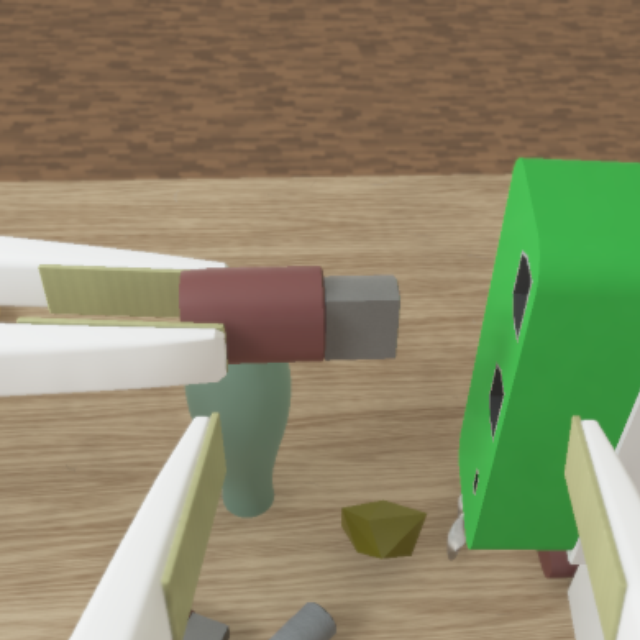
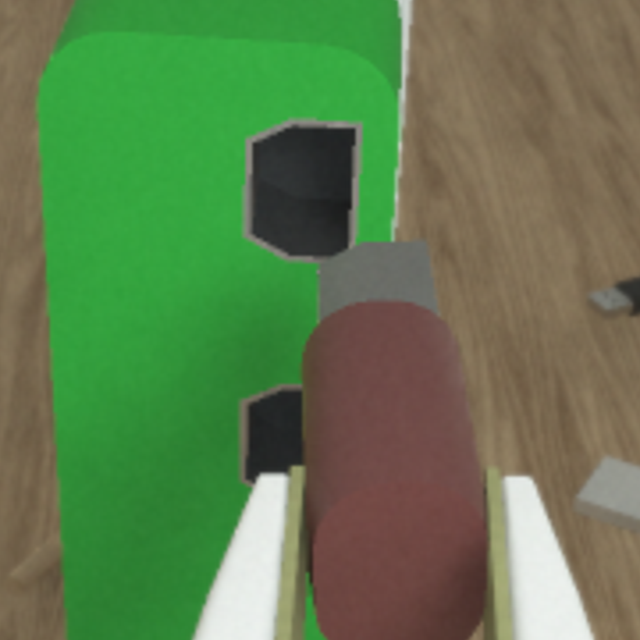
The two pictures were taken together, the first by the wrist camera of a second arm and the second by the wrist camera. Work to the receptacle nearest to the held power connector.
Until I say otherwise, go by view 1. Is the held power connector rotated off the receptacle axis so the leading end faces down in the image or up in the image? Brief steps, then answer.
Leading end at (395, 312)
30 mm back along its center line: (267, 315)
If it were straight, that would be at (268, 308)
The difference has a component of 6.7 px down in the image
At about 4.29 px/mm, that's 6.7 / 4.29 = 1.6 mm
Its rear end leans asin(1.6 / 30) = 3° that way, so its leading end points up in the image
So: up
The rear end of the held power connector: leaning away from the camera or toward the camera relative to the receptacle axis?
toward
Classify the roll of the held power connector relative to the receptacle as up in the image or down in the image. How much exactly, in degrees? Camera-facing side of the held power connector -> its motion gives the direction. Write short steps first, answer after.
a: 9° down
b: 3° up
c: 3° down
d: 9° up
Across its leading end, its midline runs from (393, 341) to (397, 282)
Matched to the receptacle, that would run from (392, 339) to (398, 283)
So it's rolled about 3° up in the image
So: b
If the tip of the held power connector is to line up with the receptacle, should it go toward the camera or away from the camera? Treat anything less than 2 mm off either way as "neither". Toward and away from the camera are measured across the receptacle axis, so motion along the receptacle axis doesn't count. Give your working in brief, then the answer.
View 1: leading end at (395, 312), receptacle at (520, 292)
View 2: leading end at (371, 310), receptacle at (301, 192)
Let g be the gap along the axis, d the offset away from view 1's camera, and s the offset downward in view 1
s ≈ 5.8 mm
In view 1 it looks 29.2 mm out along the axis: 0.98 g + 0.21 d = 29.2
In view 2 it looks 9.7 mm across the axis (right is positive): -0.68 d + 0.73 s = 9.7
Solving: g = 31.5 mm, d = -8.0 mm
So: away
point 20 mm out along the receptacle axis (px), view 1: (440, 289)
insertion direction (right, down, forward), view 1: [1.00, 0.02, 0.07]
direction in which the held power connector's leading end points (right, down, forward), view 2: [-0.06, -0.57, 0.82]
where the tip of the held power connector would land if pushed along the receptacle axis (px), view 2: (376, 188)
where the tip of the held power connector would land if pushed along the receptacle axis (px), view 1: (526, 316)
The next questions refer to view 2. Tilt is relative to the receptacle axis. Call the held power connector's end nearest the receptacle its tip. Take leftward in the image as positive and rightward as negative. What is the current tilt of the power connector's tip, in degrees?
4°
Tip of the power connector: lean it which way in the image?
Right
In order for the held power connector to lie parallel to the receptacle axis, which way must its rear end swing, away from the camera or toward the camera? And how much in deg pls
0°
